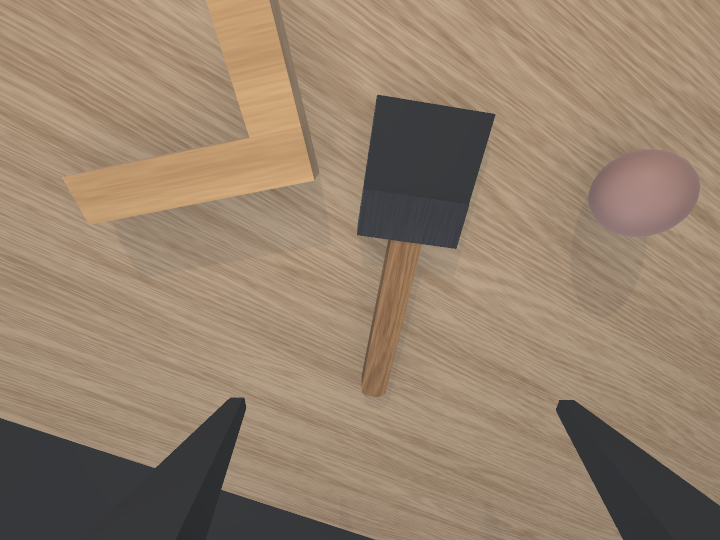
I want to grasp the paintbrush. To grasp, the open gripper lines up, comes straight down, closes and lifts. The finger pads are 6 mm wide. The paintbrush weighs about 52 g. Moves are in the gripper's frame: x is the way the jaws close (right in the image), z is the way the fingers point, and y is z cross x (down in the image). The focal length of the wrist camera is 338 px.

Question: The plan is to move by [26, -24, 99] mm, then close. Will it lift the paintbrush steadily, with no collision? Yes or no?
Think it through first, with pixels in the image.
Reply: Open fingertips: [337, 235] and [525, 237]
Their height above the table: 8 mm
Way in: clear.
The fingers overlap it by 5 mm from their tips.
Width at the pads: 58 mm
Once gripped, the pads press on it about 5° from head-on.
Weight: about 52 g
Center of mass: [405, 239], 3 mm horizontally from the middle of where it's gripped
The pads can hold that.
Answer: Yes
